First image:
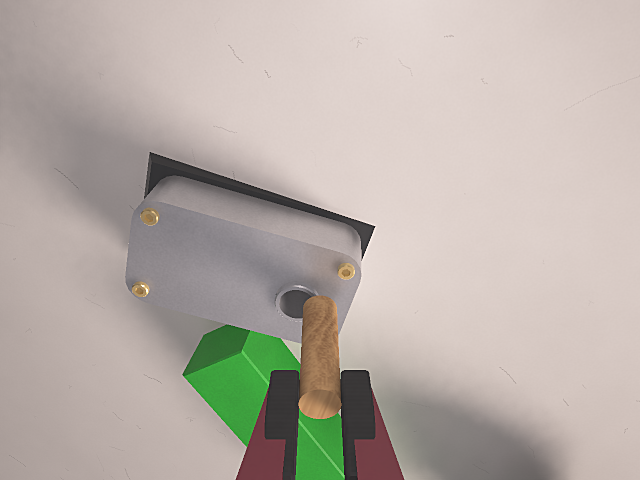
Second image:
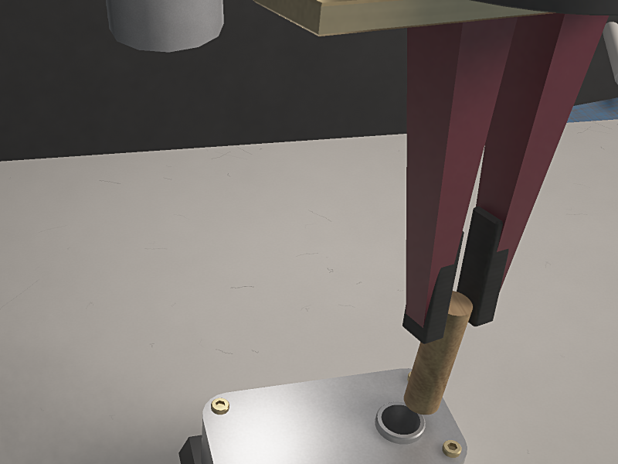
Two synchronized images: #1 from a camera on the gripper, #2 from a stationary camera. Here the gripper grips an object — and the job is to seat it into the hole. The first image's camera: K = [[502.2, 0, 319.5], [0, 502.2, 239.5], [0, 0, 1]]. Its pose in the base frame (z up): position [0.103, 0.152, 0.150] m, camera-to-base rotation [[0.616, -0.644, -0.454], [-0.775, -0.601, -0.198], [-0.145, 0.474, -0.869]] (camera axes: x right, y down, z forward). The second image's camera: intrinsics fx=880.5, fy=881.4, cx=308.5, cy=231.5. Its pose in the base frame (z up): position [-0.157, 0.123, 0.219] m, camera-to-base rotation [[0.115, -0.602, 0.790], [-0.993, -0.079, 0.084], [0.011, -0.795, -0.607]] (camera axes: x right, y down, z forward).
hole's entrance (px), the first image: [296, 304]
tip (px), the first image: [320, 309]
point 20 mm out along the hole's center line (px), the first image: [289, 347]
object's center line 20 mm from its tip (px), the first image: [320, 354]
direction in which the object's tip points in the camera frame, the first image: [0.00, -0.51, 0.86]
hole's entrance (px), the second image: [400, 419]
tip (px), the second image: [421, 401]
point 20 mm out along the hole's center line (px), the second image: [412, 369]
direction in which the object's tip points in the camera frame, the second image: [-0.15, 0.81, 0.57]
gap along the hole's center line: 3.0 mm
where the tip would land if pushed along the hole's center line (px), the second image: [419, 408]
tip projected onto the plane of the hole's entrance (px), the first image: [320, 303]

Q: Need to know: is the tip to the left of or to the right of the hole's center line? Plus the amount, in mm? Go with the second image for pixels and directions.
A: 4.5 mm right

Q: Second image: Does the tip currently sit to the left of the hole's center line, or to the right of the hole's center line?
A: right

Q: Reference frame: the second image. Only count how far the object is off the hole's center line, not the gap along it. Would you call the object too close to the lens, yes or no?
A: No

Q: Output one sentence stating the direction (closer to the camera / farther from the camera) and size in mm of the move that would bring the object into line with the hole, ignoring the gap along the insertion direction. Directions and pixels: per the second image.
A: Move it 6.1 mm closer to the camera.

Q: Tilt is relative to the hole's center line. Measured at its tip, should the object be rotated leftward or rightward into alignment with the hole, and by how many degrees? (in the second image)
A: Rightward, 3°

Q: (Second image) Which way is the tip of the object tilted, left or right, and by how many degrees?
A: Left, 3 degrees

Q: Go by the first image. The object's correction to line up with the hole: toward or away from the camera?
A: Away

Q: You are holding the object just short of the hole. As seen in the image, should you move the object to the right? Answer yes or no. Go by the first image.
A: No

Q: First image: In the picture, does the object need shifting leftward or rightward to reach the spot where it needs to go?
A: It needs shifting leftward.
